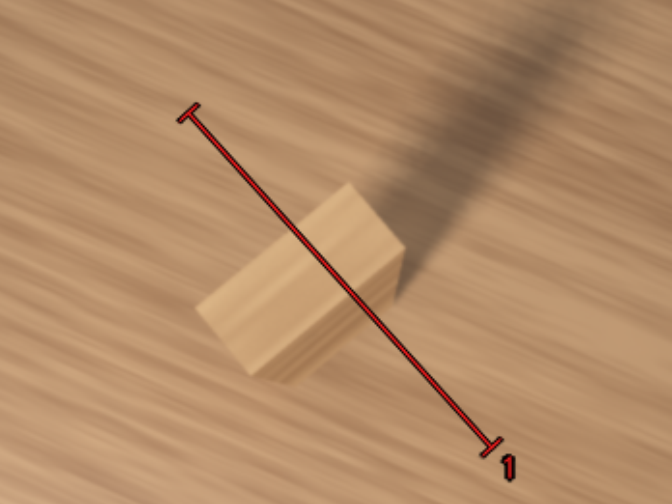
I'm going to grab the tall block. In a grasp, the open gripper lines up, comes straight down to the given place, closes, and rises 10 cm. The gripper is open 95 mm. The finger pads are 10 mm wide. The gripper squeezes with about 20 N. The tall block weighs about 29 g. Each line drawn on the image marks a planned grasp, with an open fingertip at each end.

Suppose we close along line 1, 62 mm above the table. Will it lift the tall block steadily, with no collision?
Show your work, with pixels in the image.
Open fingertips: [188, 113] and [491, 447]
Way in: clear.
The fingers overlap it by 22 mm from their tips.
Width at the pads: 15 mm
Once gripped, the pads press on it head-on.
Weight: about 29 g
Center of mass: [316, 306], 7 mm horizontally from the middle of where it's gripped
The pads can hold that.
Answer: Yes
